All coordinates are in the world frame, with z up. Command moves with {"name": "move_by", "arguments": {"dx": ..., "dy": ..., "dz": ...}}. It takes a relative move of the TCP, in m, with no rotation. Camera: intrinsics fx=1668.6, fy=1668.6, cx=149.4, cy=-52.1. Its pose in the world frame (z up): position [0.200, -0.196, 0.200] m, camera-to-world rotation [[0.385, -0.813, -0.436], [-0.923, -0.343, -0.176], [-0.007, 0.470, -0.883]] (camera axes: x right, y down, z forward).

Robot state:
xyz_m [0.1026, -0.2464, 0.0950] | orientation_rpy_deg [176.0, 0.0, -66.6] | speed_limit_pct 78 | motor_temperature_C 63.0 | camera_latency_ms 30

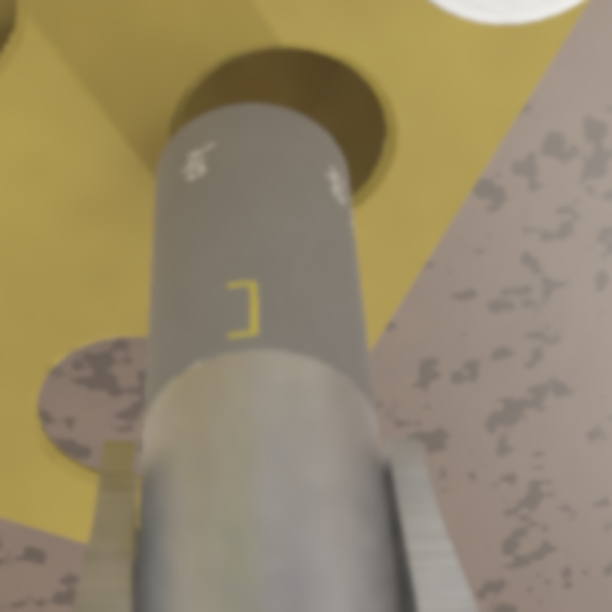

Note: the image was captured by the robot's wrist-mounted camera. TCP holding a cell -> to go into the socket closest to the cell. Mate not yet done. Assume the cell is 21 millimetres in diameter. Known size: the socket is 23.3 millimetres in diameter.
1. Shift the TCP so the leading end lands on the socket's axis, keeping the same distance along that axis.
{"name": "move_by", "arguments": {"dx": 0.0038, "dy": -0.0023, "dz": 0.0000}}
